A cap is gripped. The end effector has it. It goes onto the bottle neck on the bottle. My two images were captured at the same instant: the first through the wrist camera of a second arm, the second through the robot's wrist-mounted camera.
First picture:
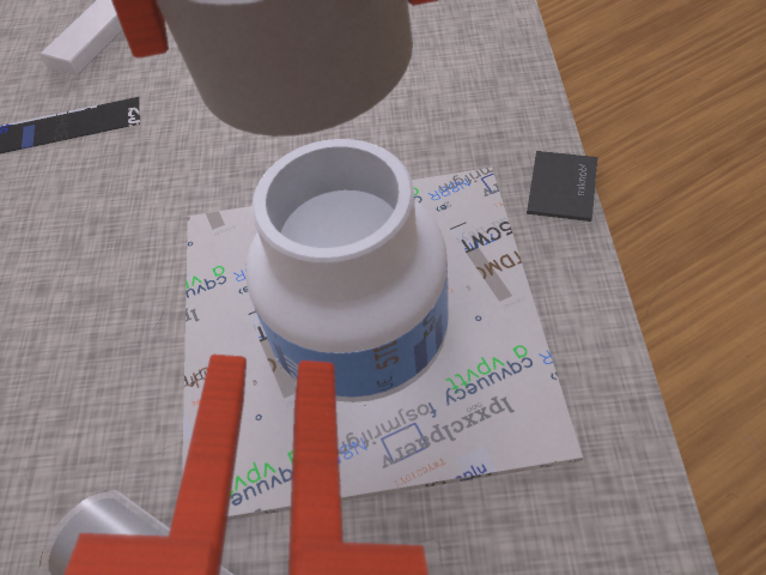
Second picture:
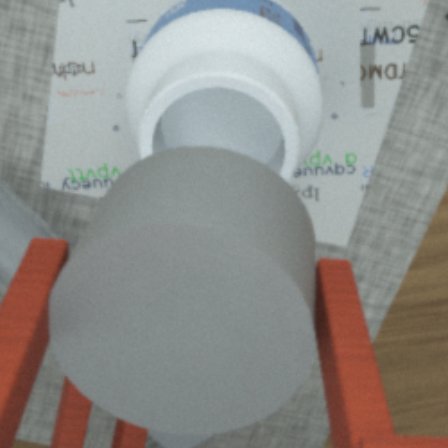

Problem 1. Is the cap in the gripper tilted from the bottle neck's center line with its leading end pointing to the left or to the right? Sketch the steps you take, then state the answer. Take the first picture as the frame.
Leading end at (304, 57)
10 mm back along its center line: (292, 18)
If it were straight, that would be at (295, 17)
The difference has a component of 3.2 px to the left
At about 4.84 px/mm, that's 3.2 / 4.84 = 0.7 mm
Its back end leans asin(0.7 / 10) = 4° that way, so its leading end points to the right
So: right
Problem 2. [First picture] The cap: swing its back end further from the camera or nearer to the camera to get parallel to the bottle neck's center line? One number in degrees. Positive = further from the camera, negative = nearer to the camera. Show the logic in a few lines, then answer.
Leading end at (304, 57)
10 mm back along its center line: (292, 18)
If it were straight, that would be at (295, 17)
The difference has a component of 0.4 px nearer to the camera
At about 2.9 px/mm, that's 0.4 / 2.9 = 0.1 mm
Its back end leans asin(0.1 / 10) = 1° that way, so its leading end points further from the camera
So: 1
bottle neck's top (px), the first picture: (332, 194)
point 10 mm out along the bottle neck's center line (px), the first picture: (326, 168)
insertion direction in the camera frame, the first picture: [0.08, 0.56, 0.82]
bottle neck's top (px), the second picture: (219, 150)
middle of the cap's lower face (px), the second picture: (206, 245)
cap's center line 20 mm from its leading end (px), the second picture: (190, 300)
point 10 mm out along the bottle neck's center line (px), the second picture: (216, 166)
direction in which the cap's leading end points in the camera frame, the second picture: [0.02, -0.46, 0.89]
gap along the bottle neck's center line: 46.2 mm
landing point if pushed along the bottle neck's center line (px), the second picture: (219, 154)
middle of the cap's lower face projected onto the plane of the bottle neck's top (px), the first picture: (333, 198)
